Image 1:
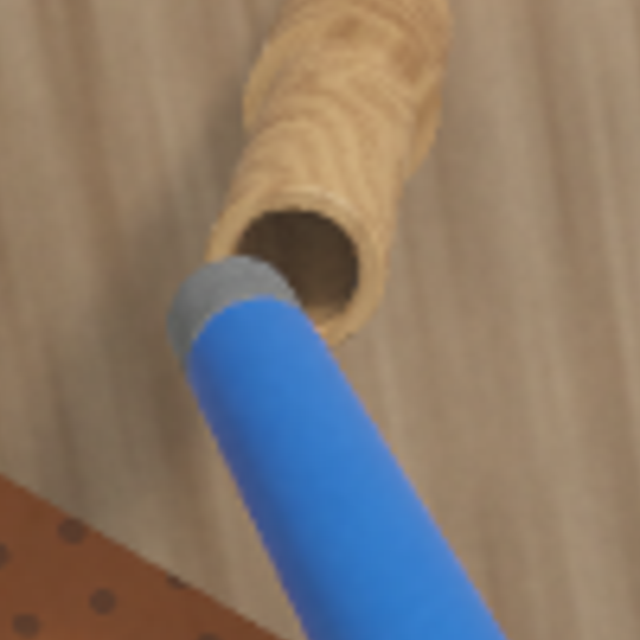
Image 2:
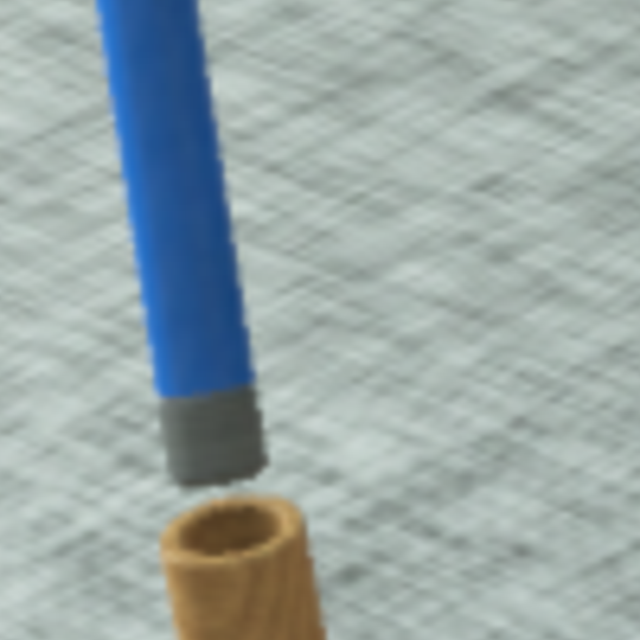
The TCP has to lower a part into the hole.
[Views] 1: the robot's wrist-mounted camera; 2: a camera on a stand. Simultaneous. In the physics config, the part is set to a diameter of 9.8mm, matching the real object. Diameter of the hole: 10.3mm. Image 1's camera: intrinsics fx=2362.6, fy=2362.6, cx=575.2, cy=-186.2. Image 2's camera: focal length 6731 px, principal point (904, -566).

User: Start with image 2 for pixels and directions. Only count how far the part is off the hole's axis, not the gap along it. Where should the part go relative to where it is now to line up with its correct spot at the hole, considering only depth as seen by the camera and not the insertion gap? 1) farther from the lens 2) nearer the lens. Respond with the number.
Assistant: 1
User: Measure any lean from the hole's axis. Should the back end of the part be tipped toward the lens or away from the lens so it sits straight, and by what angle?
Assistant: Toward the lens, 20°
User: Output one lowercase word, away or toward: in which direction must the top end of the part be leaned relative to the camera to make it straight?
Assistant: toward
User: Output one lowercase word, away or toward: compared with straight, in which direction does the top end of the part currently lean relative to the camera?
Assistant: away
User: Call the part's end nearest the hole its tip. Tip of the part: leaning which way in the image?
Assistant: Left
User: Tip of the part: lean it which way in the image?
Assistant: Right
